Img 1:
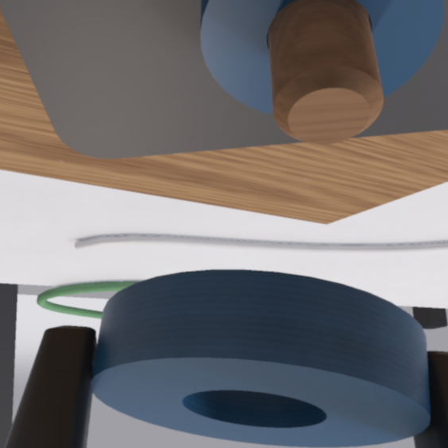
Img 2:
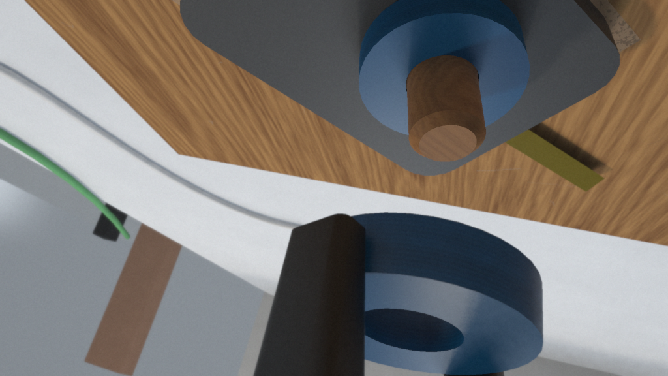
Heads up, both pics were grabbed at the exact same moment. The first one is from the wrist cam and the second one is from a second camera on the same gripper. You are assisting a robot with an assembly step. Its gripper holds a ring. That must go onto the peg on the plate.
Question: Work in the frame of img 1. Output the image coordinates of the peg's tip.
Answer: (328,117)
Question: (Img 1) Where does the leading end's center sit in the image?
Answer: (258,334)
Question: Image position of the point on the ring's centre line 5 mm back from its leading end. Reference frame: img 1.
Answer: (255,376)
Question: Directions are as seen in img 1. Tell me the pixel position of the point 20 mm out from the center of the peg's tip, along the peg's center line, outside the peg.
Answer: (343,235)
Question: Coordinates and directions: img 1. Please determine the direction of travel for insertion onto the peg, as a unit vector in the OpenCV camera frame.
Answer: [0.05, -0.81, 0.58]
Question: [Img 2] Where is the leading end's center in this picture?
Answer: (415,276)
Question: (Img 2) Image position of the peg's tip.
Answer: (447,144)
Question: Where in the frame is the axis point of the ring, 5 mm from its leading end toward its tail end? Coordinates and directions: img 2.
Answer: (411,307)
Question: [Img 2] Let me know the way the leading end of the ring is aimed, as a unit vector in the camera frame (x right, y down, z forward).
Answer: [0.20, -0.81, 0.55]
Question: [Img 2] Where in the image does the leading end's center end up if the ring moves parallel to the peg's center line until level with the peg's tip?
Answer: (409,118)
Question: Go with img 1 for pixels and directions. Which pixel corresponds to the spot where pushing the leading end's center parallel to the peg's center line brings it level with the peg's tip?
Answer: (250,125)
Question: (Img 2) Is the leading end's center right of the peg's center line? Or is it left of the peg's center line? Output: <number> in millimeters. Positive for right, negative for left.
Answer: -7.0
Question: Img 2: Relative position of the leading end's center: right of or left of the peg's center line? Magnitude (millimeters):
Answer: Left, 7.0 mm
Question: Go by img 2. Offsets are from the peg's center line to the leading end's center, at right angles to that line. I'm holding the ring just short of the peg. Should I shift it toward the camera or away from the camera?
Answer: I should shift it away from the camera.
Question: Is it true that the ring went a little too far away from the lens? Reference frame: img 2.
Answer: No
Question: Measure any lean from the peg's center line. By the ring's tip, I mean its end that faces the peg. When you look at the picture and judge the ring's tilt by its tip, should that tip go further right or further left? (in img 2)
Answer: The tip should go further left.
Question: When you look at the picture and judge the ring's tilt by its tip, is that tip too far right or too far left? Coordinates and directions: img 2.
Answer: The tip is too far right.
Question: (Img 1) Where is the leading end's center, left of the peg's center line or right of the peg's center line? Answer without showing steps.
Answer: Left
